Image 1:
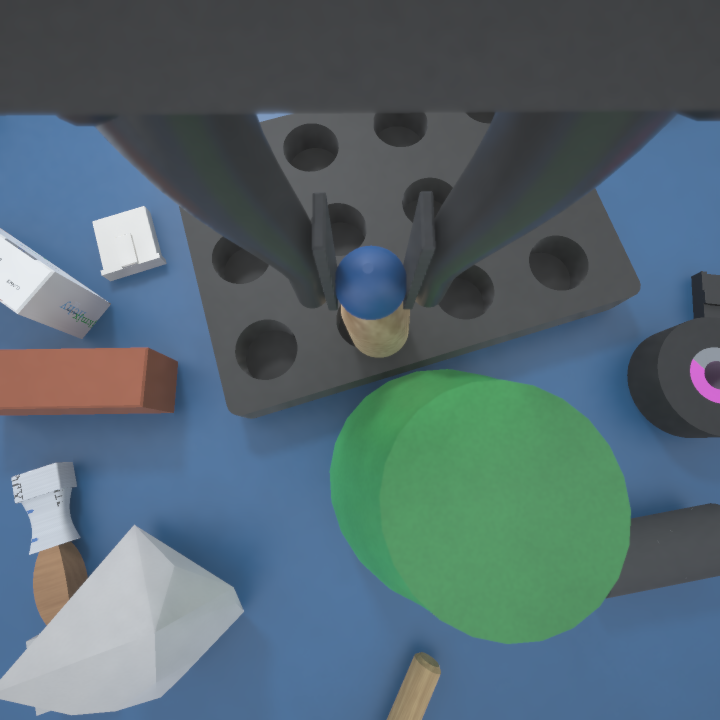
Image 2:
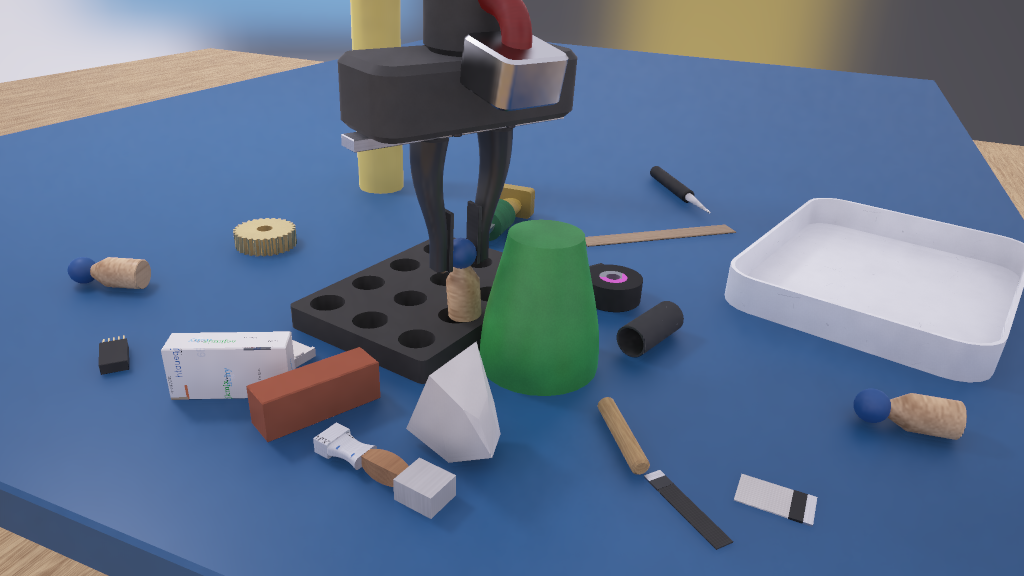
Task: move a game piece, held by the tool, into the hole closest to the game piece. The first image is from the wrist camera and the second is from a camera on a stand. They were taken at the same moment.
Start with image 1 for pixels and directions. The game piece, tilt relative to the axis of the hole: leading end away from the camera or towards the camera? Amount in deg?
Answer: 0.8° away

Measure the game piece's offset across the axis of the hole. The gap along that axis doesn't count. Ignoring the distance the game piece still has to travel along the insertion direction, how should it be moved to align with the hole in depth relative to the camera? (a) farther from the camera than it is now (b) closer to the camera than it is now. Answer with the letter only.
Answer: a

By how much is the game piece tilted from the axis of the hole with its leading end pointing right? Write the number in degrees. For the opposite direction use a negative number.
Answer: 5.0

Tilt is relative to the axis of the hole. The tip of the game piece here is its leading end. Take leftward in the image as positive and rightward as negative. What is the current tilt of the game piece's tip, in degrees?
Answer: -5.0°
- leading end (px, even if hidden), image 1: (379, 329)
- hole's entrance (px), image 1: (366, 319)
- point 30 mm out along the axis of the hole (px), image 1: (367, 285)
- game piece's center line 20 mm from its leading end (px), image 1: (375, 310)
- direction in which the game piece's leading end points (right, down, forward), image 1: [0.09, 0.20, 0.98]
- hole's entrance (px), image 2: (455, 314)
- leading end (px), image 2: (465, 314)
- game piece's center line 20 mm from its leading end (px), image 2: (463, 284)
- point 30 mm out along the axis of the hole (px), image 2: (455, 269)
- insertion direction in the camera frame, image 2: [-0.04, 0.89, 0.45]
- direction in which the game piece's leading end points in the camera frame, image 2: [0.02, 0.86, 0.50]
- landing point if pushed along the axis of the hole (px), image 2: (465, 315)
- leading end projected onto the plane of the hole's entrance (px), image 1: (379, 330)

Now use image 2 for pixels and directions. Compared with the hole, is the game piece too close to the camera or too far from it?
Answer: Too close

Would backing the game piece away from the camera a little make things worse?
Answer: No

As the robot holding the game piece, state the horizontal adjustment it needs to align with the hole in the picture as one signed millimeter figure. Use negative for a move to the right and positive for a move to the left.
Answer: +6 mm

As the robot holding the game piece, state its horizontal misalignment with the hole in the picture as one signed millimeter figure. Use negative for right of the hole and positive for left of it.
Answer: -6 mm

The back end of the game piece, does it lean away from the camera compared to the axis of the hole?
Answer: no
